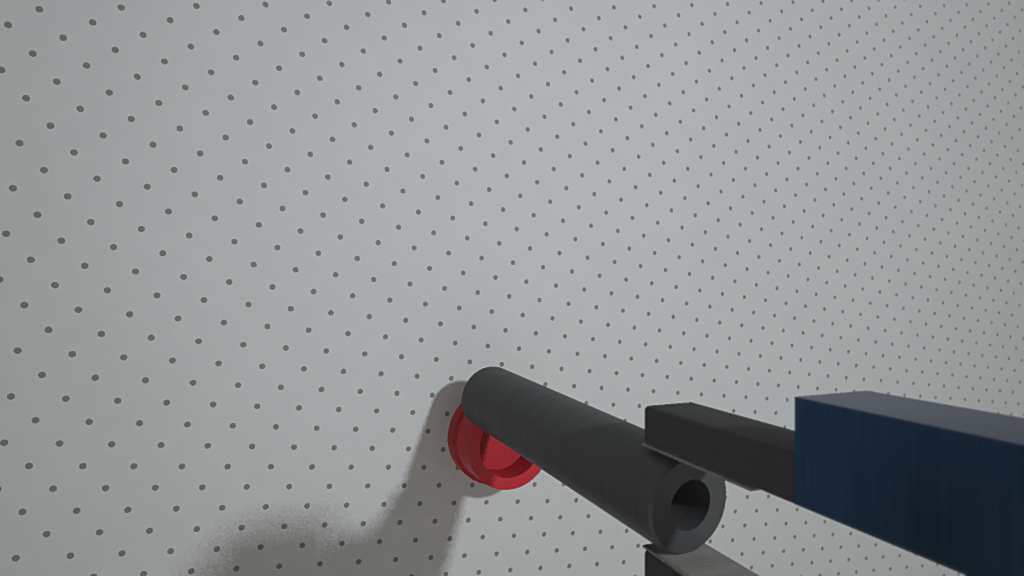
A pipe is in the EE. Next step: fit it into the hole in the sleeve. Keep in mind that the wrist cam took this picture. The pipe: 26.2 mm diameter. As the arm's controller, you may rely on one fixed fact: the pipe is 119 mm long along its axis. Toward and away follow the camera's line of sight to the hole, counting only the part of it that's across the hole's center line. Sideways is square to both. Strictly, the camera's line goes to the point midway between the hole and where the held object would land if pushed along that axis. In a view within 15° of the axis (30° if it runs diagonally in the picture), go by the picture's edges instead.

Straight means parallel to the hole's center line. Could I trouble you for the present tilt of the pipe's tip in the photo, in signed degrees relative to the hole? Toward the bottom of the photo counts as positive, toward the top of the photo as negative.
-2°

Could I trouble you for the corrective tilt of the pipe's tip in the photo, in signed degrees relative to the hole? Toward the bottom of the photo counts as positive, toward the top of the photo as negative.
+2°

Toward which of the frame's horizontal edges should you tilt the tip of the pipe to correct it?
Toward the bottom edge

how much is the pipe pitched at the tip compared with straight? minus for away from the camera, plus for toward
+5°

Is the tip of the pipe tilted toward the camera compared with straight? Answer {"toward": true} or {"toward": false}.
{"toward": true}

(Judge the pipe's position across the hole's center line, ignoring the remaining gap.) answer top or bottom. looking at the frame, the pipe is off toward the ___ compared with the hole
top

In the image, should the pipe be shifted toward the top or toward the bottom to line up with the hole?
Toward the bottom

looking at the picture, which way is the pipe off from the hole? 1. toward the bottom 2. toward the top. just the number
2

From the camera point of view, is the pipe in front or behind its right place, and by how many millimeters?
In front, 19.9 mm

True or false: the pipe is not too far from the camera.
True
